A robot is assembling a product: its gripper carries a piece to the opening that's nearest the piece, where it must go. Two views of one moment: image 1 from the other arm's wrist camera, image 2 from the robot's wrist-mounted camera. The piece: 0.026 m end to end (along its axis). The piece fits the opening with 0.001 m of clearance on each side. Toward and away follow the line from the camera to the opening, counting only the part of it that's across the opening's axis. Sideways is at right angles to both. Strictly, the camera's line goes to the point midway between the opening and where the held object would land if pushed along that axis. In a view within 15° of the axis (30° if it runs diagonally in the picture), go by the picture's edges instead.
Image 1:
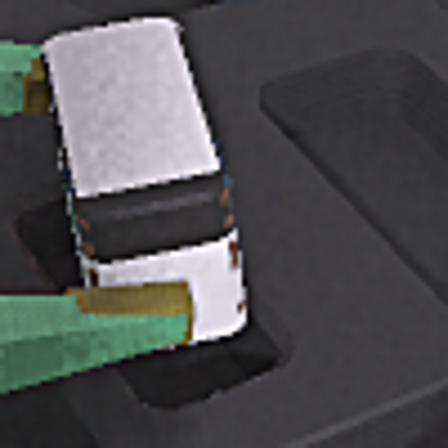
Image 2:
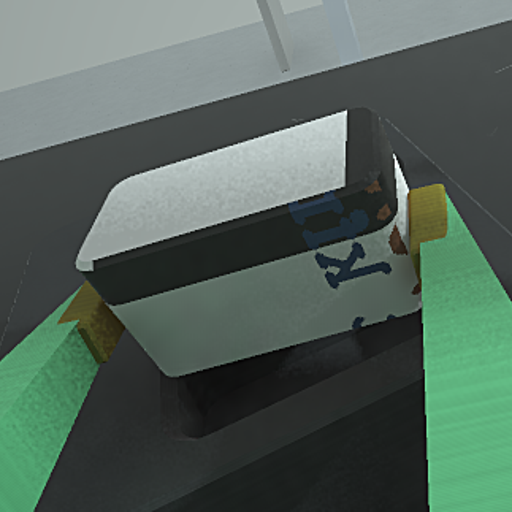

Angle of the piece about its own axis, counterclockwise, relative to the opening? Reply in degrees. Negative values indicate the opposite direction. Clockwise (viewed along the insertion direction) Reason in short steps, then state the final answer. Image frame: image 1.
Across its leading end, its midline runs from (87, 261) to (215, 235)
Matched to the opening, that would run from (93, 274) to (207, 223)
So it's rolled about 20° clockwise
=> -20
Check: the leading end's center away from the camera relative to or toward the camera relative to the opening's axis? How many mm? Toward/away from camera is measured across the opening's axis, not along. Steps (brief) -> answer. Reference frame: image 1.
Image 1: leading end at (151, 248), opening at (143, 278)
Image 2: leading end at (299, 297), opening at (312, 324)
Let g be the gap along the axis, d the offset away from image 1's camera, and s the offset to the right in image 1
s ≈ 1.0 mm
In image 1 it looks 4.4 mm out along the axis: 0.73 g + 0.69 d = 4.4
In image 2 it looks -0.4 mm across the axis (right is positive): -0.86 d + 0.52 s = -0.4
Solving: g = 5.0 mm, d = 1.1 mm
=> 1.1 mm away
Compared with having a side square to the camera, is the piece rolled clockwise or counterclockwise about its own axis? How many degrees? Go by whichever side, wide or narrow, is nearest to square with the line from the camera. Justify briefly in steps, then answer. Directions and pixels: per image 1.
Across its leading end, its midline runs from (87, 261) to (215, 235)
Square to the camera, that would run from (86, 259) to (216, 238)
So it's rolled about 3° counterclockwise
=> 3 degrees counterclockwise
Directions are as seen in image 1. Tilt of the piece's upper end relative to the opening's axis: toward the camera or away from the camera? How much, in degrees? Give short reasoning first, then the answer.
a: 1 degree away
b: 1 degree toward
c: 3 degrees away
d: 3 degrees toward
If it were straight, the piece would be seen about 47° from end-on
It's seen about 50° from end-on
Its upper end leans 50 - 47 = 3° away from the camera, so its leading end points toward the camera
=> c
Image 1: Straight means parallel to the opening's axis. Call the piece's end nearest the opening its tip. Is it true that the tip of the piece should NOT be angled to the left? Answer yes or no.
no
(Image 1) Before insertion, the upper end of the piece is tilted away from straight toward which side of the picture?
Left
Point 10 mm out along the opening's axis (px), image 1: (145, 227)
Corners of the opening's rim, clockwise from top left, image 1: (4, 206), (135, 164), (293, 353), (153, 407)
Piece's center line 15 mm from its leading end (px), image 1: (138, 168)
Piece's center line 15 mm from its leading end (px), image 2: (261, 232)
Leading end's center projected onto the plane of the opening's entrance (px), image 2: (308, 320)
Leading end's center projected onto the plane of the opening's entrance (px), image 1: (150, 273)
